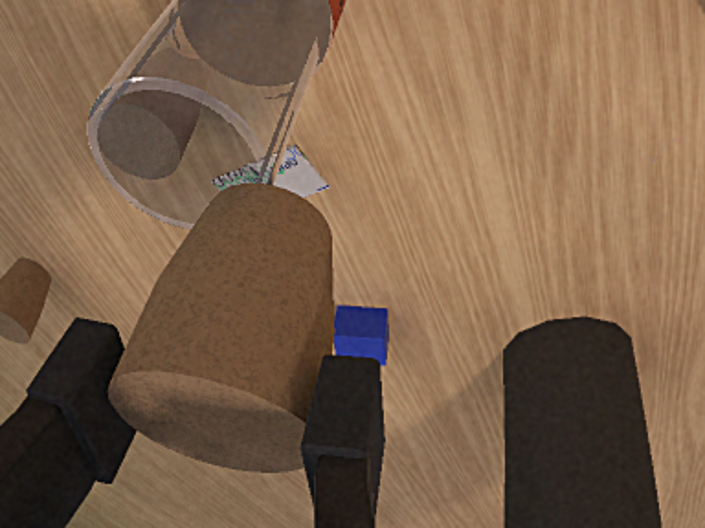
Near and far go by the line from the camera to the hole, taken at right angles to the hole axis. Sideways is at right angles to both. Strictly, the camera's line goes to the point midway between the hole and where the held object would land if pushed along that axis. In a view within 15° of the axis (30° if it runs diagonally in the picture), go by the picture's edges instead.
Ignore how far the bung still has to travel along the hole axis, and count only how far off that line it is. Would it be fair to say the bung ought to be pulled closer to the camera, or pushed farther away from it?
pulled
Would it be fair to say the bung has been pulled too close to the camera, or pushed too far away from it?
pushed
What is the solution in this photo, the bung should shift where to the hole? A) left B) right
A
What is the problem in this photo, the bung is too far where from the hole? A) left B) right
B
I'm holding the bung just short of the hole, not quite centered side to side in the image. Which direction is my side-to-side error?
Rightward.
